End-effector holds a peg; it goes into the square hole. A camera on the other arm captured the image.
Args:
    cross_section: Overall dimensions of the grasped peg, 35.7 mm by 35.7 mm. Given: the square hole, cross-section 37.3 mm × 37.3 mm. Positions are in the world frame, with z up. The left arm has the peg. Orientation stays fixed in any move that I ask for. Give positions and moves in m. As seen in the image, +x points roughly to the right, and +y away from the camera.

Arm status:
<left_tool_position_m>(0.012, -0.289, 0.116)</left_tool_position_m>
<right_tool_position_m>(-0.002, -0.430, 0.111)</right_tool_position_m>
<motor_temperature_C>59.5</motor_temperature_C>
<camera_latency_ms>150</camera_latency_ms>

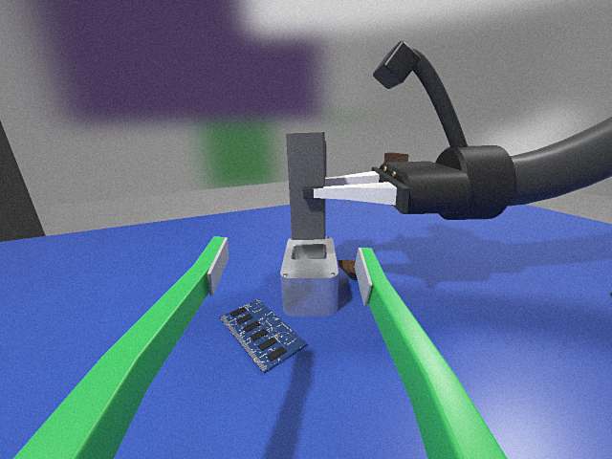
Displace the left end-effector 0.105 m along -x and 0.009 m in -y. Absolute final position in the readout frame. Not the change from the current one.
(-0.093, -0.298, 0.116)
